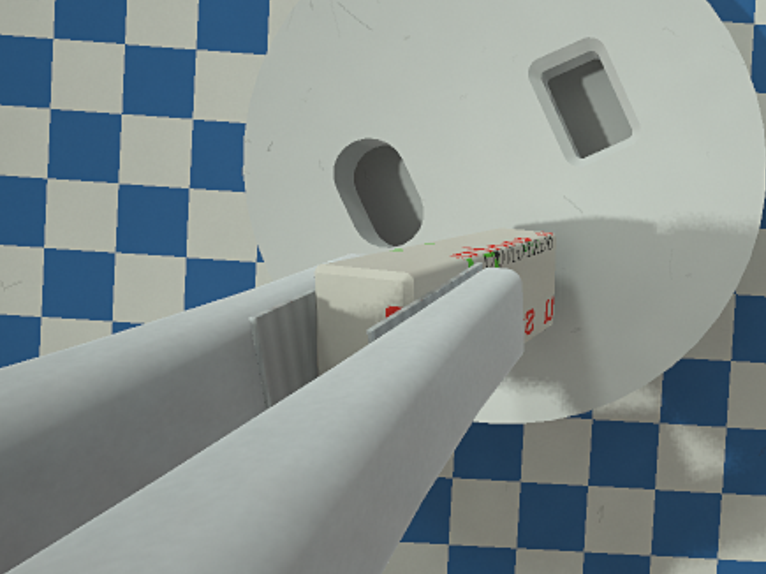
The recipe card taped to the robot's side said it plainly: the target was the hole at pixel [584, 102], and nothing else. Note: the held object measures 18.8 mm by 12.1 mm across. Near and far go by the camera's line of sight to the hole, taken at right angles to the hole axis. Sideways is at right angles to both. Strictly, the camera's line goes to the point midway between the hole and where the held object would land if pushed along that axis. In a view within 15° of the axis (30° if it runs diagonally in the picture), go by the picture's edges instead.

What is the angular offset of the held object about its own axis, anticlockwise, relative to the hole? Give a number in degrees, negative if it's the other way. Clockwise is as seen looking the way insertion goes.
-29.4
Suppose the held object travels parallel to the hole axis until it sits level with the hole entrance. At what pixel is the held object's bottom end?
[531, 276]
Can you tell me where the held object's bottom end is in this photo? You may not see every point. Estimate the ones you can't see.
[526, 276]
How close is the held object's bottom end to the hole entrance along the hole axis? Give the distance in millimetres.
2.8 mm
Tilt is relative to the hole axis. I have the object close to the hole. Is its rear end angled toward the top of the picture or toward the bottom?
Bottom
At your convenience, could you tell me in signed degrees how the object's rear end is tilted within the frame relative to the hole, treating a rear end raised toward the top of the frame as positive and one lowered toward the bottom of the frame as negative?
-9.4°
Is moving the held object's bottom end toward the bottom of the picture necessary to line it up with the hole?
No
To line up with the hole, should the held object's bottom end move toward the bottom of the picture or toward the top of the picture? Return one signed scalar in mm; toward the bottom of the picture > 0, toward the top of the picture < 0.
-36.9
